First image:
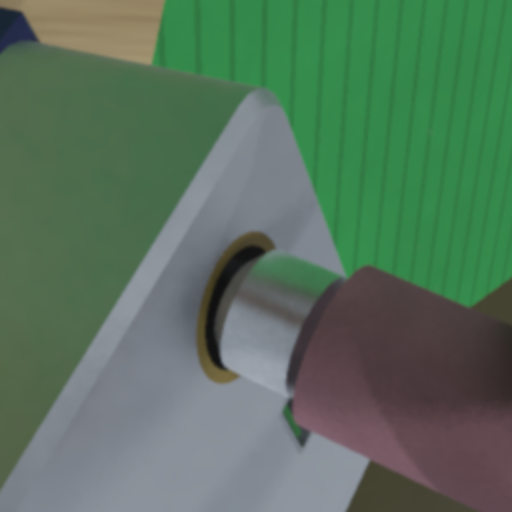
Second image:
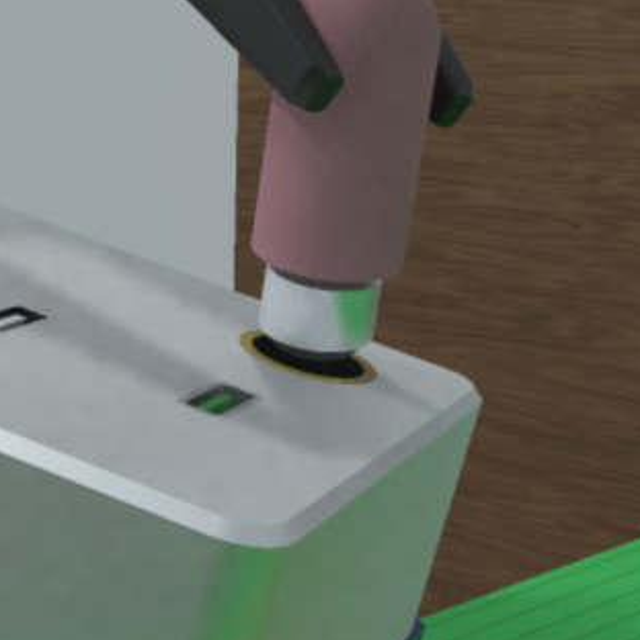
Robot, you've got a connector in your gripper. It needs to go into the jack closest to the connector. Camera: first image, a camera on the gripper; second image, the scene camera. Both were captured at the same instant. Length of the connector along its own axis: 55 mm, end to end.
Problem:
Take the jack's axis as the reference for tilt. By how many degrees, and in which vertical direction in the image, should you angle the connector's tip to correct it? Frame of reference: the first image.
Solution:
7.9° down
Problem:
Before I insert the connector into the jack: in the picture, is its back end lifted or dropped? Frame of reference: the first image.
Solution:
Dropped
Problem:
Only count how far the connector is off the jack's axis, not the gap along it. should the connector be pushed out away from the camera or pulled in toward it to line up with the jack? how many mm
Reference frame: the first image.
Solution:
pushed out away from the camera, 2.9 mm
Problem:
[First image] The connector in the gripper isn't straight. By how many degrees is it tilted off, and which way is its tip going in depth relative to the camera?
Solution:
6.4°, tip toward the camera
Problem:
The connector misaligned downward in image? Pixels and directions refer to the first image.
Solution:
No
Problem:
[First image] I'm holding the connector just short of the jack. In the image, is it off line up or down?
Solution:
up
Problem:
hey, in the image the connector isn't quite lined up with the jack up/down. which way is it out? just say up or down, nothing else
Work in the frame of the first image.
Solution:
up
